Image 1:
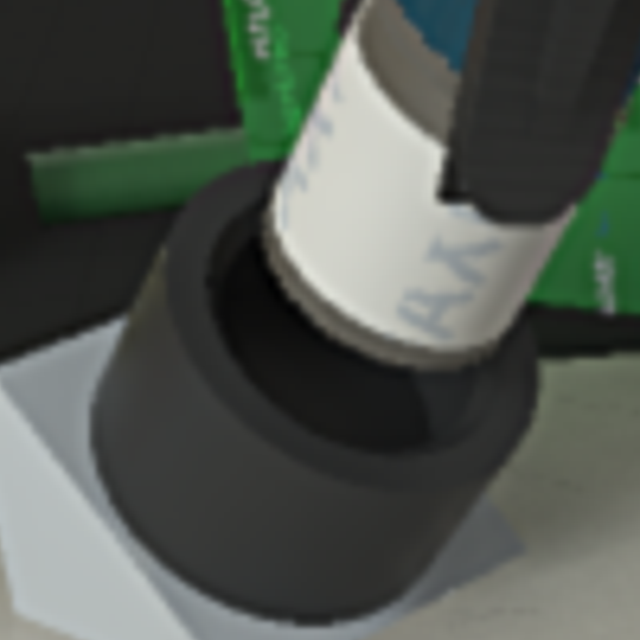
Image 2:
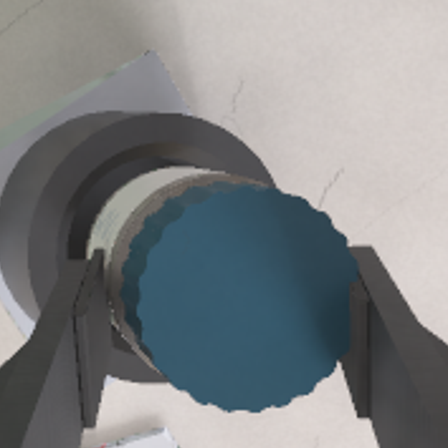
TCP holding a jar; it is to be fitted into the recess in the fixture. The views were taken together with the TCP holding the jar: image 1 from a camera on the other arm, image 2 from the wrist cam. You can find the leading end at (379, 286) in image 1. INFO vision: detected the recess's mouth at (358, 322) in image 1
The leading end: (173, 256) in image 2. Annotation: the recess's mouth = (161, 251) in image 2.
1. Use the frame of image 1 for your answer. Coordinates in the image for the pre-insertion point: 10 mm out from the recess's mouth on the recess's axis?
(398, 256)
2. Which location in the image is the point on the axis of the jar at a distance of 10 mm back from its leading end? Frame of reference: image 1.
(420, 206)
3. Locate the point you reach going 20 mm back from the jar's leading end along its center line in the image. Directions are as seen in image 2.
(203, 274)
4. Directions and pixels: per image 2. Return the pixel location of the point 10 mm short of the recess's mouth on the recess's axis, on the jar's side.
(185, 260)
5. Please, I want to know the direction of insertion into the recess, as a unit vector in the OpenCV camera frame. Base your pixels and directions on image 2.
[-0.26, -0.19, 0.95]
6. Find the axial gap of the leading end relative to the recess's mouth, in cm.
0.54
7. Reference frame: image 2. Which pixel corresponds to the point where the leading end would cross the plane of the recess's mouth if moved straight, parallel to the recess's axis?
(161, 251)
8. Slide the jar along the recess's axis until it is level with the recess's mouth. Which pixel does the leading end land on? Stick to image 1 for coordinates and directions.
(358, 320)
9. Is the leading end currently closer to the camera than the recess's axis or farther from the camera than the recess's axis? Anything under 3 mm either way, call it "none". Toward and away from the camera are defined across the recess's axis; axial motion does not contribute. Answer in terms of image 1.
none
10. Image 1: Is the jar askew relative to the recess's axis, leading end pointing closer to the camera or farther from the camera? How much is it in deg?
8° closer
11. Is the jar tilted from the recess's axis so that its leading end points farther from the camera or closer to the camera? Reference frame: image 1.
Closer
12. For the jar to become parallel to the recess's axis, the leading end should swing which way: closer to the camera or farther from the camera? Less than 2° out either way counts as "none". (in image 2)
Closer
